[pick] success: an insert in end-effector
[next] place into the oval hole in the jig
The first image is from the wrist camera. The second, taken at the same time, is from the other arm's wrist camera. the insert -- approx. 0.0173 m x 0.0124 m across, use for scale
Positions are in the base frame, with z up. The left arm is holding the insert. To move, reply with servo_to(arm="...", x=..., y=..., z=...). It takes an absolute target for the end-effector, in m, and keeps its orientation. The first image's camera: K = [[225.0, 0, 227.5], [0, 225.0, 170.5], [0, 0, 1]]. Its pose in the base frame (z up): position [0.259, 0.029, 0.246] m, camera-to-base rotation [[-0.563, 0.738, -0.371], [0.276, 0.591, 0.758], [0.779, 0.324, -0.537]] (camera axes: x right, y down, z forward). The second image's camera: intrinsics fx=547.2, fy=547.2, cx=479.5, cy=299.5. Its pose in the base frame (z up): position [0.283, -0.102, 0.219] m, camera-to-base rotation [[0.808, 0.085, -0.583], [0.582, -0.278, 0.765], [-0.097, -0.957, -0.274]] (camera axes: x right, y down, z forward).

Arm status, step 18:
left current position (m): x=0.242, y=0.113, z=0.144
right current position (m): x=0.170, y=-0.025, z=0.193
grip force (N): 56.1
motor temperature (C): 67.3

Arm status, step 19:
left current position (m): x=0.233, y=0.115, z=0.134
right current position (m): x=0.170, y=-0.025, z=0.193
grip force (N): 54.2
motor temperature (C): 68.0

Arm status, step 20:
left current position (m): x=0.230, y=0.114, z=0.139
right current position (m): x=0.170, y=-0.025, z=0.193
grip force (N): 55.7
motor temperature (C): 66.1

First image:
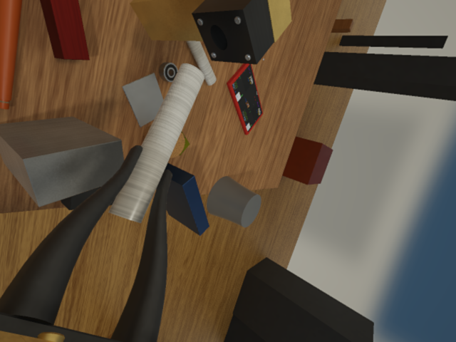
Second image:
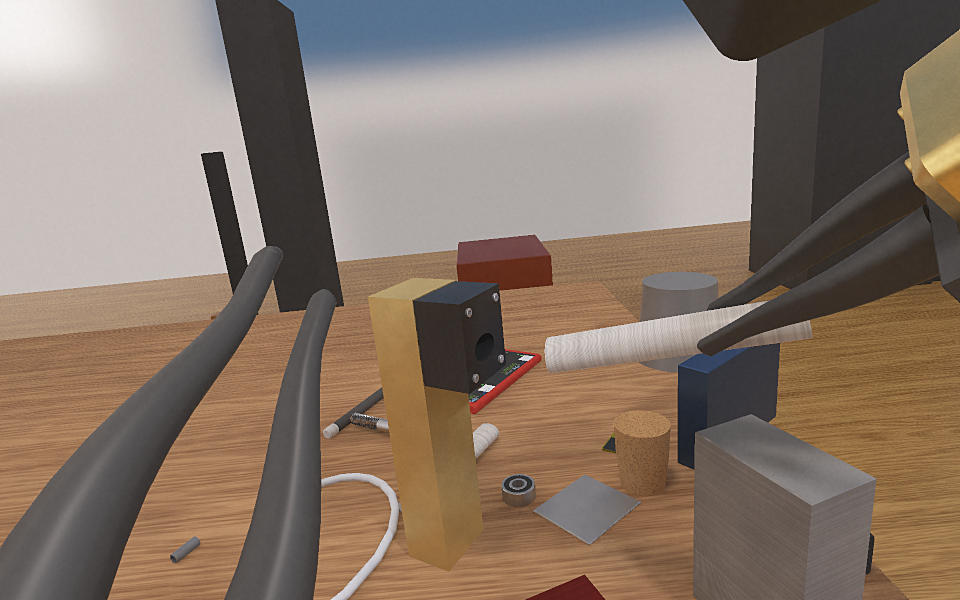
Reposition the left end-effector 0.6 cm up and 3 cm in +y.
servo_to(arm="left", x=0.230, y=0.144, z=0.145)
